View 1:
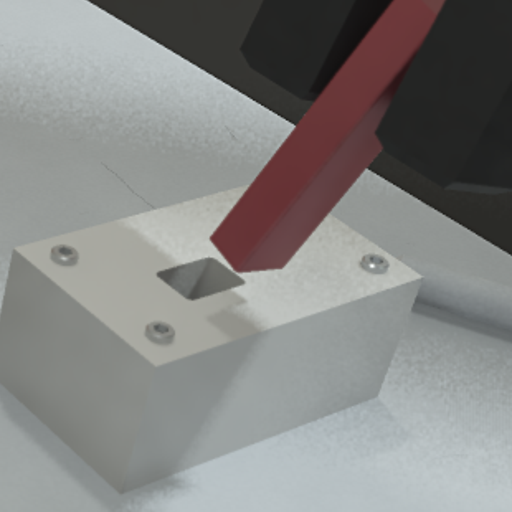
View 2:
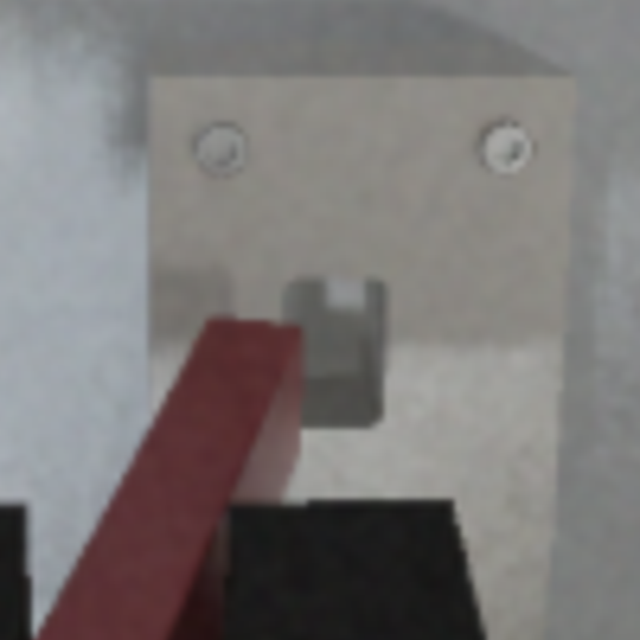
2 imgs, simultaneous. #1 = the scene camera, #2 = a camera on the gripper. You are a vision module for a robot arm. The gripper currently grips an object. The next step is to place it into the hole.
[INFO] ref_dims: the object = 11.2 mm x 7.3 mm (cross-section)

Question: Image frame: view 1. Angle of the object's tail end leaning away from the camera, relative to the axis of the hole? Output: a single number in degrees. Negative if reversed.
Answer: -0.9

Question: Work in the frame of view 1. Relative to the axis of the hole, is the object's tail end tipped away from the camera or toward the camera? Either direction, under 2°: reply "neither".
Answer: neither

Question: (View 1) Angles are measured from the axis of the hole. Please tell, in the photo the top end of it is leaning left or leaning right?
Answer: right

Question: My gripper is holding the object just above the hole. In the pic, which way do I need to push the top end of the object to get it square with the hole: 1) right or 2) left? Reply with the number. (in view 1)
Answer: 2

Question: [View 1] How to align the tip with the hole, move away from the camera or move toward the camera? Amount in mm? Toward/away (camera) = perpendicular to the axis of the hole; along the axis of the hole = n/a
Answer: away, 4.3 mm

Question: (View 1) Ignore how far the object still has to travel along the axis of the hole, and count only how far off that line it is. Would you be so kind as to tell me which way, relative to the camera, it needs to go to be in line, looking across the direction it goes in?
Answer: Away from the camera

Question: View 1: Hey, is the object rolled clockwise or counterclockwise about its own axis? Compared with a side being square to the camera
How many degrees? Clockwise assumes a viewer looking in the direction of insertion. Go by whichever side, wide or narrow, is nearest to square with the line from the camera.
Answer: clockwise, 27.0°

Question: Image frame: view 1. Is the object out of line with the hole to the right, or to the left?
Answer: right

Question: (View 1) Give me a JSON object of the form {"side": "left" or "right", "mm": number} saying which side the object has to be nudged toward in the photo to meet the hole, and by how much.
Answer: {"side": "left", "mm": 5.4}

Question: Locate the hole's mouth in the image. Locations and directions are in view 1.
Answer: (200, 278)

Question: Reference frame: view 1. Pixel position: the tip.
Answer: (246, 253)

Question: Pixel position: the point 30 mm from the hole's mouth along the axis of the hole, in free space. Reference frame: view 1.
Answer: (251, 99)

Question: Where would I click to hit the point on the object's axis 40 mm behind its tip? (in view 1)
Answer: (421, 35)

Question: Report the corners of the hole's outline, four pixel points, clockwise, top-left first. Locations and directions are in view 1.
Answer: (153, 273), (211, 255), (248, 283), (189, 301)

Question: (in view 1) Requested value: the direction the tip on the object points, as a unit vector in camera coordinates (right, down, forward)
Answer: [-0.42, 0.64, 0.64]

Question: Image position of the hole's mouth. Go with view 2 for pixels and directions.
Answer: (334, 354)

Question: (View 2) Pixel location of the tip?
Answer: (254, 387)

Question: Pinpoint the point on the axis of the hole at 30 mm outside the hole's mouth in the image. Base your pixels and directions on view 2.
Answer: (384, 486)

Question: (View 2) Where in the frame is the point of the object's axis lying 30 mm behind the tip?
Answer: (147, 619)

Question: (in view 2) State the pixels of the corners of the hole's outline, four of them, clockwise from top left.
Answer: (282, 279), (388, 278), (383, 427), (280, 428)

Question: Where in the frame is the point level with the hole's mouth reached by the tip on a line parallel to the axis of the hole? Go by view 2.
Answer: (246, 355)

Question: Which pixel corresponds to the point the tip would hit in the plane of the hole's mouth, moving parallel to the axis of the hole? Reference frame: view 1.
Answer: (231, 301)

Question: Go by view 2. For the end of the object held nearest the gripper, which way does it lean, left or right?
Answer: left

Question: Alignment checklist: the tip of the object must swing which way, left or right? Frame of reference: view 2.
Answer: left
